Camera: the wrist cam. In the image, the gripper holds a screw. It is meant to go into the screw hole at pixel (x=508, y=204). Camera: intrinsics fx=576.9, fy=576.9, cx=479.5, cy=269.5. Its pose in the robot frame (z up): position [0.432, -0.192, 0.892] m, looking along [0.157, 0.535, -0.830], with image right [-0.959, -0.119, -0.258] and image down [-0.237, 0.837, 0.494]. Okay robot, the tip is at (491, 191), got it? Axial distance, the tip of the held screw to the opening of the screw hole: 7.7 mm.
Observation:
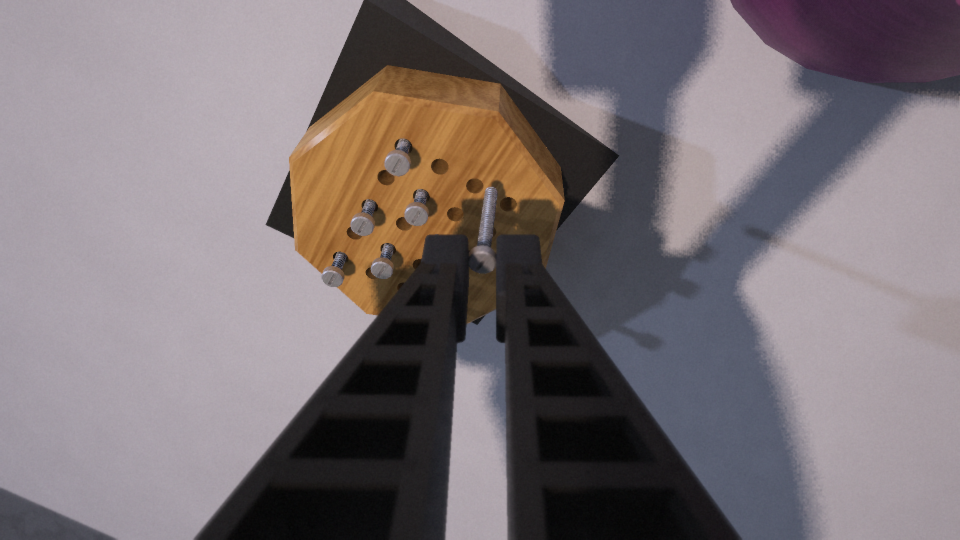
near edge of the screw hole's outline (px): (508, 197)
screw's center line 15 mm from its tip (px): (486, 229)
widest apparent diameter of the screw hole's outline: 17 px
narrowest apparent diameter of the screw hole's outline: 15 px
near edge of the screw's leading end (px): (491, 186)
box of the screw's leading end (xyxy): [485, 186, 497, 196]
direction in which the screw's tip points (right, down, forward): [0.09, -0.64, 0.76]
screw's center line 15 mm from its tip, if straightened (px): (488, 227)
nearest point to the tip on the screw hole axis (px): (507, 221)
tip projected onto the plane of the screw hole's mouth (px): (492, 175)
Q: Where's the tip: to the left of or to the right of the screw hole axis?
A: left
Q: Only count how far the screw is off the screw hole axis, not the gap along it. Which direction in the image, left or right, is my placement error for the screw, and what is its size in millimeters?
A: Left, 4.3 mm
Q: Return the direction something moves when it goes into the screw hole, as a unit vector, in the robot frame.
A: [0.22, -0.10, -0.97]
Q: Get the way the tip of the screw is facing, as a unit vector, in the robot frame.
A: [0.19, -0.14, -0.97]
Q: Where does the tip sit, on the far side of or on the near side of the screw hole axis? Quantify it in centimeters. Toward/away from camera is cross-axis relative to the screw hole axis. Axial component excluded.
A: 0.80 cm to the near side
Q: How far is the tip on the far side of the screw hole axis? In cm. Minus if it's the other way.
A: -0.80
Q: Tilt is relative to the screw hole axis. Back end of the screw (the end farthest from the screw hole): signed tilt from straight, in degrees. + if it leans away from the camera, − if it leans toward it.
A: 2°
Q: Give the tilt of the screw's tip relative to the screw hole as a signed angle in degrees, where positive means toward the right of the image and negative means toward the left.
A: +2°
